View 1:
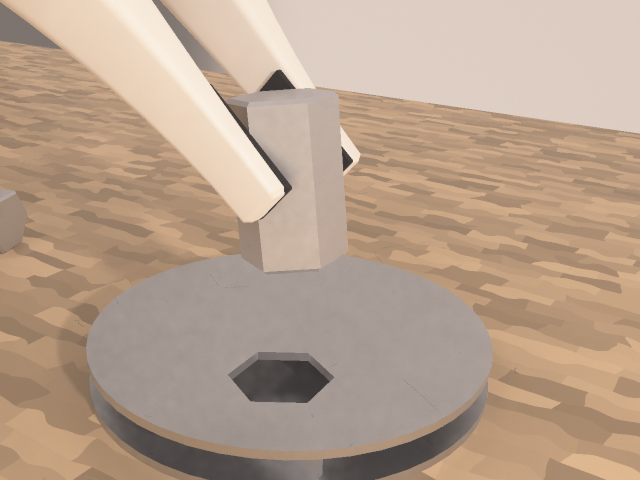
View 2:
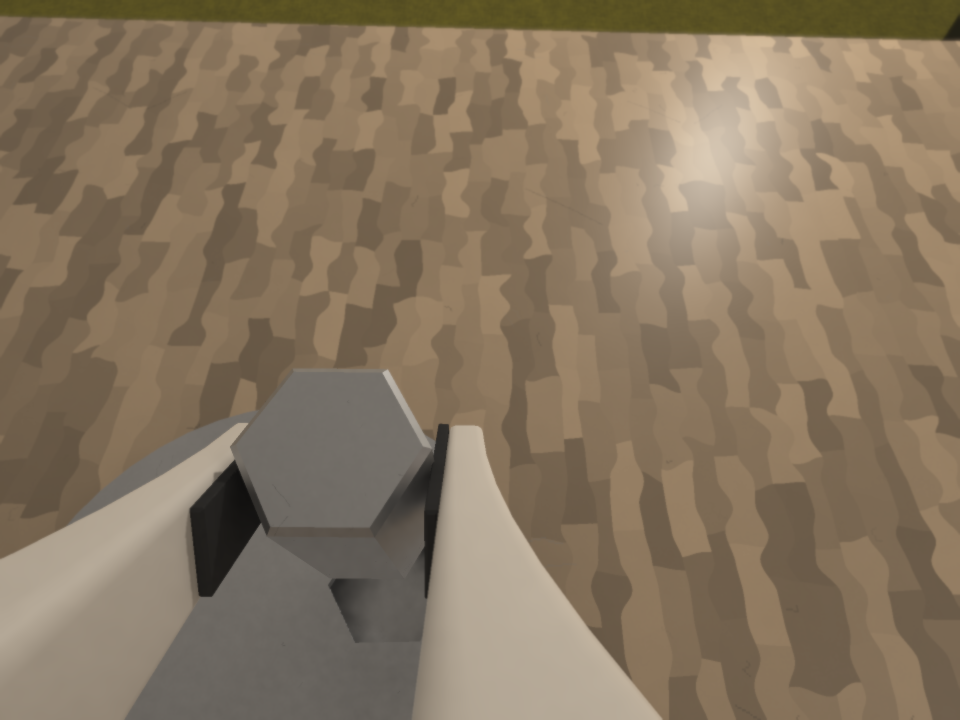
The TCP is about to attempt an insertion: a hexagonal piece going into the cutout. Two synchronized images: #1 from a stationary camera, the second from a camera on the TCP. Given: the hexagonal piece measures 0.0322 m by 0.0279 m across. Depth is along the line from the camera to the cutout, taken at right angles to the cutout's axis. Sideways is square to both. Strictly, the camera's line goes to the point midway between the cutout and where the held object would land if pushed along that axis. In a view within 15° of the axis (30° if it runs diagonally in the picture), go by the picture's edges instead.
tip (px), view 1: (295, 258)
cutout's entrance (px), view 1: (281, 375)
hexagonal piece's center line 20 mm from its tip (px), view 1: (289, 193)
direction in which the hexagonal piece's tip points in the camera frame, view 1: [0.07, 0.95, 0.30]
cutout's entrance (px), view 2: (390, 584)
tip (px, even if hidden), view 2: (373, 514)
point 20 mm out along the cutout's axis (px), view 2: (382, 563)
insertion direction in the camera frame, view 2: [-0.02, 0.55, 0.83]
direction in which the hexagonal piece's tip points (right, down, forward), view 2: [-0.01, 0.44, 0.90]
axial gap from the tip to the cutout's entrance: 43 mm
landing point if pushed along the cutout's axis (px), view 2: (391, 567)
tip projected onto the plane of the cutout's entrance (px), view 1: (292, 380)

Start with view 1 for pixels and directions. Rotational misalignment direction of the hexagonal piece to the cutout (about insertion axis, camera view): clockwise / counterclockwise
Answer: clockwise

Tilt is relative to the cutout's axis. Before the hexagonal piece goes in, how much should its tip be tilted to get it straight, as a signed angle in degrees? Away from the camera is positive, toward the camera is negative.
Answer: +4°

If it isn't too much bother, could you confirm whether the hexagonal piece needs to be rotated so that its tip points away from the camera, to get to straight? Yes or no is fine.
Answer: Yes

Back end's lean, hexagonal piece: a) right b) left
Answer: b

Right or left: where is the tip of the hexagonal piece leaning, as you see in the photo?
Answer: right

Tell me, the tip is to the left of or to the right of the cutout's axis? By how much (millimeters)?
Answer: 4 mm right

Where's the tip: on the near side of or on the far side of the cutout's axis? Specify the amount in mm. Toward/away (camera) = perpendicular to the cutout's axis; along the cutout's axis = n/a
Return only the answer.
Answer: 2 mm to the near side

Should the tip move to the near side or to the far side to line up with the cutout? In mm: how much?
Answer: 2 mm to the far side

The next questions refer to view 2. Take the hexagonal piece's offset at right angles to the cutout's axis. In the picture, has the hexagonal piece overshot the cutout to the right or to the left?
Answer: It has overshot to the right.

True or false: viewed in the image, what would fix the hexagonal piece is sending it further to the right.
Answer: False

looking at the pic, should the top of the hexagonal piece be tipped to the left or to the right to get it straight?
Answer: right

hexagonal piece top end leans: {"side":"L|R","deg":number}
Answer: {"side":"L","deg":3}
